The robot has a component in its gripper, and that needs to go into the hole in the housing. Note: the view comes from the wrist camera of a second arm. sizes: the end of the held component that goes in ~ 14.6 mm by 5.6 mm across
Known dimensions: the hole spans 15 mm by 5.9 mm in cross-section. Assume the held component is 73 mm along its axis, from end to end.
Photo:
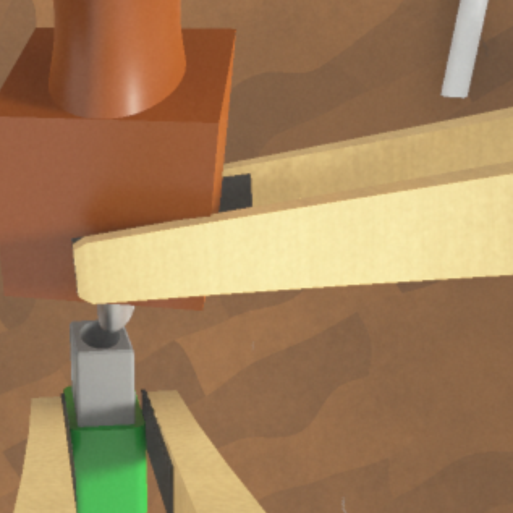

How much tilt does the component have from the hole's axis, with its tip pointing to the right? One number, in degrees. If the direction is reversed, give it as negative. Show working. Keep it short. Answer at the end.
Tip at (117, 305)
30 mm back along its center line: (117, 122)
If it were straight, that would be at (111, 102)
The difference has a component of 4.3 px to the right
At about 7.28 px/mm, that's 4.3 / 7.28 = 0.6 mm
Its tail end leans asin(0.6 / 30) = 1° that way, so its tip points to the left
=> -1
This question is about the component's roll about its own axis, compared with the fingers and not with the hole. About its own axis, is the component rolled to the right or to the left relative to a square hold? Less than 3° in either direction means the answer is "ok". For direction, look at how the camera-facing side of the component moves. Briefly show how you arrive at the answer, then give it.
Across its tip, its midline runs from (99, 304) to (134, 307)
Square in the fingers, that would run from (99, 307) to (134, 304)
So it's rolled about 14° to the left
=> left
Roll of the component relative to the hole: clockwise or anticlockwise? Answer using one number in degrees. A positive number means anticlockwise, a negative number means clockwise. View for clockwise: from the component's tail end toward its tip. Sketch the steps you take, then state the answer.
Across its tip, its midline runs from (99, 304) to (134, 307)
Matched to the hole, that would run from (99, 307) to (134, 304)
So it's rolled about 14° clockwise
=> -14
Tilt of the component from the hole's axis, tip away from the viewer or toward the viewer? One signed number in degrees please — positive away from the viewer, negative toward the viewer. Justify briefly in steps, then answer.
If it were straight, the component would be seen about 75° from end-on
It's seen about 55° from end-on
Its tail end leans 75 - 55 = 20° toward the viewer, so its tip points away from the viewer
=> 20
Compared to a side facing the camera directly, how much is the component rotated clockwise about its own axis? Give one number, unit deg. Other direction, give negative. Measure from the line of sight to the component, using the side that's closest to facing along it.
9
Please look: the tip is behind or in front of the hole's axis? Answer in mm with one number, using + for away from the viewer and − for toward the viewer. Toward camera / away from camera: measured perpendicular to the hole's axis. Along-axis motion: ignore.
4.0
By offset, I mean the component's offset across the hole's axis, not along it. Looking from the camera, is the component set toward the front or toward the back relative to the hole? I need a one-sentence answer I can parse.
It is set toward the back.
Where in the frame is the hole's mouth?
(99, 334)
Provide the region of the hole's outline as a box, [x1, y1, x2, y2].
[80, 321, 119, 348]
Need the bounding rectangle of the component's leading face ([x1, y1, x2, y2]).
[98, 281, 135, 332]
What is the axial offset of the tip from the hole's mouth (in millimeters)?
3.3 mm
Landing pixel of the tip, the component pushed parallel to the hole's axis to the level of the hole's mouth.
(117, 326)
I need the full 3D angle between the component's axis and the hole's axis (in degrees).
20°
